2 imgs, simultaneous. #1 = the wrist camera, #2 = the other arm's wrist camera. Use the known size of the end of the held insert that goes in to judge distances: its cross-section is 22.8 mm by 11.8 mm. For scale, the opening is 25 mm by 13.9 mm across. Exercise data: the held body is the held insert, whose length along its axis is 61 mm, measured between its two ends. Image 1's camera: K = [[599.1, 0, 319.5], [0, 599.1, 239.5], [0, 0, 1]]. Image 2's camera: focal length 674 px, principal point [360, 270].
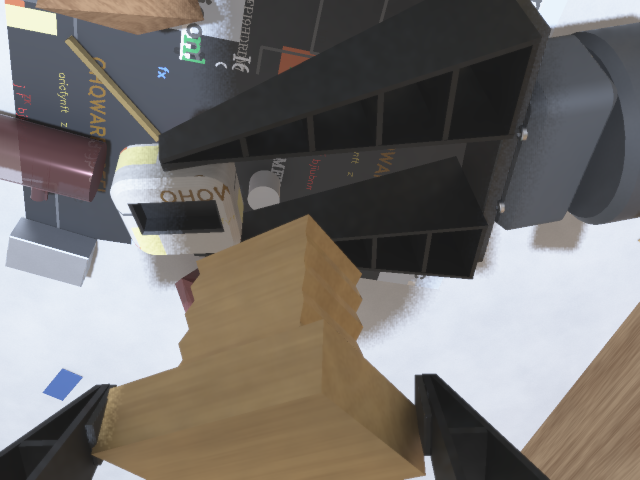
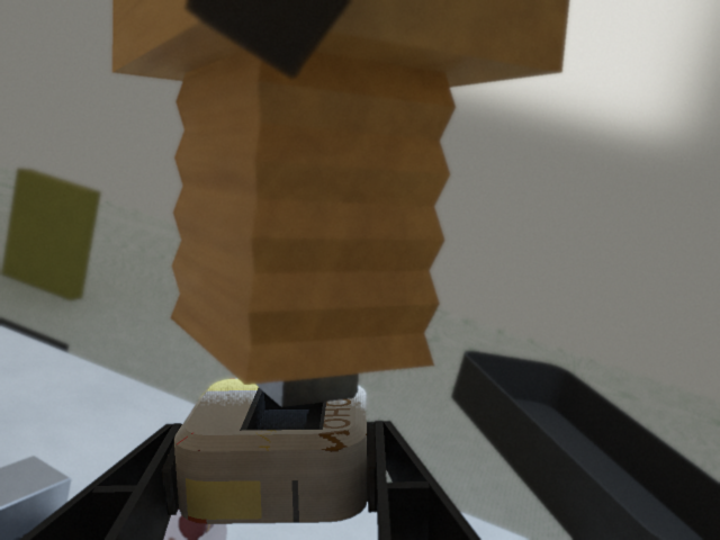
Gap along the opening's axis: 17 mm
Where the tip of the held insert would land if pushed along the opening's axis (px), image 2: [292, 480]
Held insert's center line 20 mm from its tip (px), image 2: [295, 251]
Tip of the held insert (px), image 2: [288, 379]
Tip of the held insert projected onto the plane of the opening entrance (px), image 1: [282, 205]
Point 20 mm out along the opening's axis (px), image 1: [168, 272]
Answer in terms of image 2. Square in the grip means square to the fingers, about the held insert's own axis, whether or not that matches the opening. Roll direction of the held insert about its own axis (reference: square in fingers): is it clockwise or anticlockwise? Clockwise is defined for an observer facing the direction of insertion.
Anticlockwise
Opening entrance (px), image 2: [288, 403]
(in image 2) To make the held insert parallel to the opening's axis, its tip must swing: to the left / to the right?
Right
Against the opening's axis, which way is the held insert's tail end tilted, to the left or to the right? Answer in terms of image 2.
Right
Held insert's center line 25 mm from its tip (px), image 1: [274, 323]
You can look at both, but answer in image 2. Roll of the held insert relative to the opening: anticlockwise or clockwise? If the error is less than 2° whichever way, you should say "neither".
Anticlockwise
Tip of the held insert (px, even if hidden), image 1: [281, 250]
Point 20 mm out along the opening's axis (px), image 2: [285, 309]
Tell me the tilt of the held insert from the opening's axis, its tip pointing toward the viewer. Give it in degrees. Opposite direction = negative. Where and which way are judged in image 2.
2
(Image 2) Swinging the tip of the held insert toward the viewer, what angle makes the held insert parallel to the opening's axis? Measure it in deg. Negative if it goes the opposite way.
-2
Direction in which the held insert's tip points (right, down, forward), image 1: [0.03, -0.75, 0.66]
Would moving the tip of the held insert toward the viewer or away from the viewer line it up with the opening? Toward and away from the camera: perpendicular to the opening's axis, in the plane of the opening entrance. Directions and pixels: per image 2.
Away
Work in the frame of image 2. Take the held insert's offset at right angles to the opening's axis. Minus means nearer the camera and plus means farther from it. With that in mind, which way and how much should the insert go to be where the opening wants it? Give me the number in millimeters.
+33 mm
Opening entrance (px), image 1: [177, 218]
